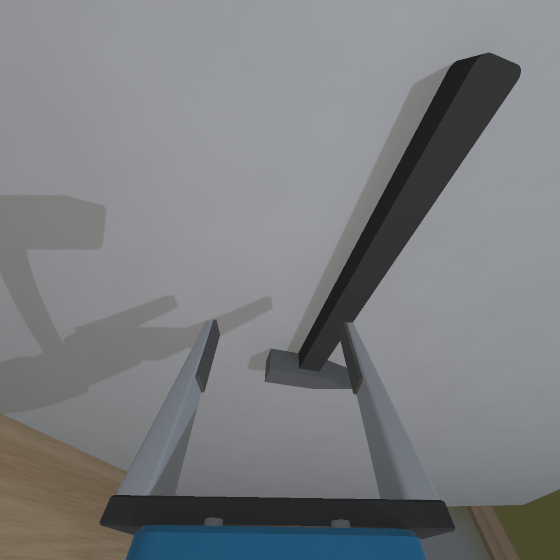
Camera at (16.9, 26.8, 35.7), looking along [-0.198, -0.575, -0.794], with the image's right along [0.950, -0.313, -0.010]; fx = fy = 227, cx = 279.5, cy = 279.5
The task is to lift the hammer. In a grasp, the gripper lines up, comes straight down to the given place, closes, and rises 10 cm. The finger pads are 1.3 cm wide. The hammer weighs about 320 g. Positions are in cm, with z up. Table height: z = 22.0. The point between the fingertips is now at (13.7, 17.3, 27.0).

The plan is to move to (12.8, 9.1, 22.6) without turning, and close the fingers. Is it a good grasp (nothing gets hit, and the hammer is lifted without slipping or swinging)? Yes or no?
Yes
